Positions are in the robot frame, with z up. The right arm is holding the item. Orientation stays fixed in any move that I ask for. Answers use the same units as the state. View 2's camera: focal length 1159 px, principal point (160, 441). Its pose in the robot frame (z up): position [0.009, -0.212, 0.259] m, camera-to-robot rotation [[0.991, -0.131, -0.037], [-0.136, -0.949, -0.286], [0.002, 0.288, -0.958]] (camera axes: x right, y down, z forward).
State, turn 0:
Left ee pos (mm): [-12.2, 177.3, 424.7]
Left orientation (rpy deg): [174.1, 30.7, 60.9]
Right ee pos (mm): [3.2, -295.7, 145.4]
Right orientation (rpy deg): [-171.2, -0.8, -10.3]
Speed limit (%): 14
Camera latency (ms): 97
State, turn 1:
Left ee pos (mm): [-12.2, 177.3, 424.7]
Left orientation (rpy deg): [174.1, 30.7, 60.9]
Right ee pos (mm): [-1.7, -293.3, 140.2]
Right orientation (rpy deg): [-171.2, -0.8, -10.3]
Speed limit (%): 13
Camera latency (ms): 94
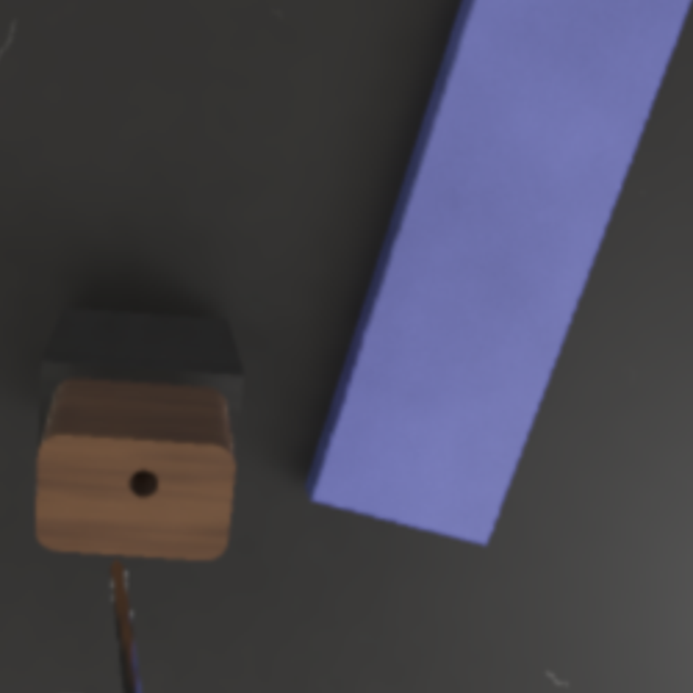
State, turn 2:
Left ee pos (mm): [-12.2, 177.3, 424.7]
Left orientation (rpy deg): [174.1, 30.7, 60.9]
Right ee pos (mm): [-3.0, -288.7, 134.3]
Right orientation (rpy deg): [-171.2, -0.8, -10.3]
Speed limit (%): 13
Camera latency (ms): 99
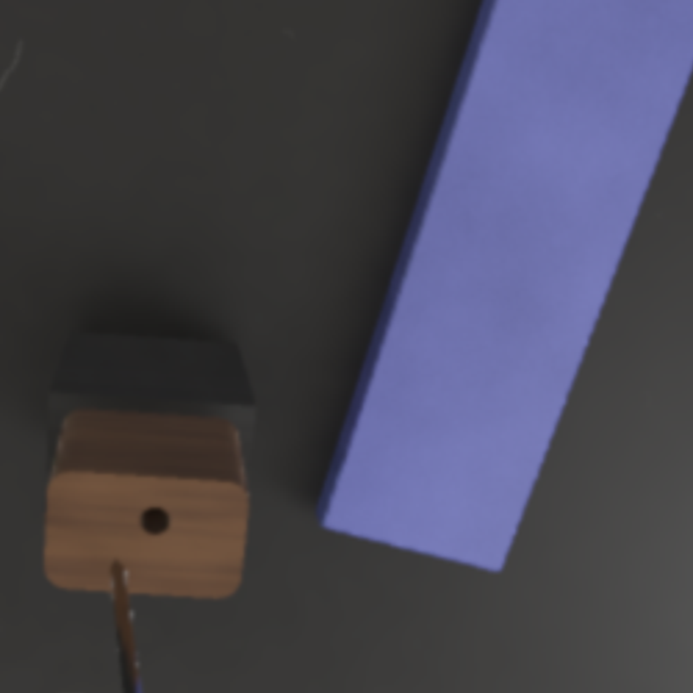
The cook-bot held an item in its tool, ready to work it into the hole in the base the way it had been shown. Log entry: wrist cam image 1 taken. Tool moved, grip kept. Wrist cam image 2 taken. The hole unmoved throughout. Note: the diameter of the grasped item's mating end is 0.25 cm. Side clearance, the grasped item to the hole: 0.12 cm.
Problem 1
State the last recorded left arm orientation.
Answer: [174.1, 30.7, 60.9]

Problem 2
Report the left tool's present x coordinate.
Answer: -12.2

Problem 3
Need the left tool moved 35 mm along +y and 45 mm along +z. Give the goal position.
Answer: [-12.2, 212.3, 469.7]

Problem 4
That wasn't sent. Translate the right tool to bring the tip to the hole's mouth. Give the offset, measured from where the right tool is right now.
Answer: [7.2, 5.7, -0.4]

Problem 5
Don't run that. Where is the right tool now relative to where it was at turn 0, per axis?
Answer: [-6.2, 7.0, -11.1]
